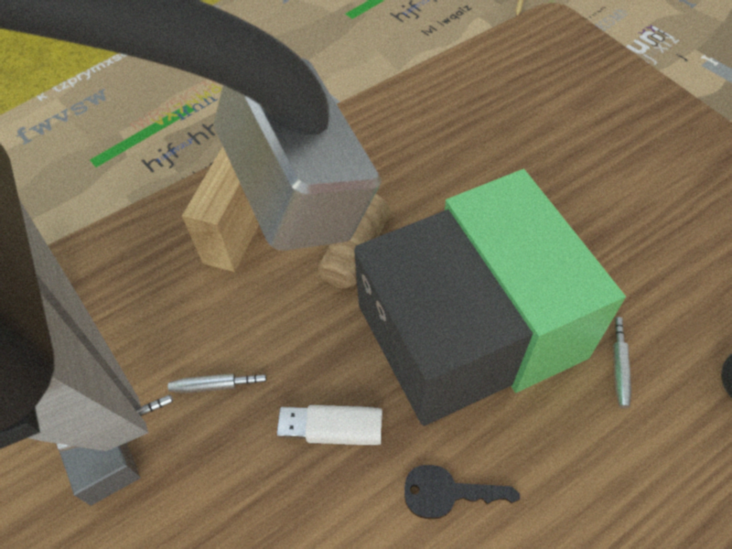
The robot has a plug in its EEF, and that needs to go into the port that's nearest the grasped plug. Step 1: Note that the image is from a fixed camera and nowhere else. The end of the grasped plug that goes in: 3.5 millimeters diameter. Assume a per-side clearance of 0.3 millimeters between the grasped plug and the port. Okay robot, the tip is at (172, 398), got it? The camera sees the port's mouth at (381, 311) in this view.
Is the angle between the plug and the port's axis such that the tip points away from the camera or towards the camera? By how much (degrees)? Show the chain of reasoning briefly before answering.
Tip at (172, 398)
30 mm back along its center line: (93, 431)
If it were straight, that would be at (93, 431)
The difference has a component of 0.0 px away from the camera
At about 0.73 px/mm, that's 0.0 / 0.73 = 0.0 mm
Its back end leans asin(0.0 / 30) = 0° that way
Final answer: 0°

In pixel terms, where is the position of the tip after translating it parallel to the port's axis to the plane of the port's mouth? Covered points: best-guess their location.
(378, 311)

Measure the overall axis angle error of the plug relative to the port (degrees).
0°
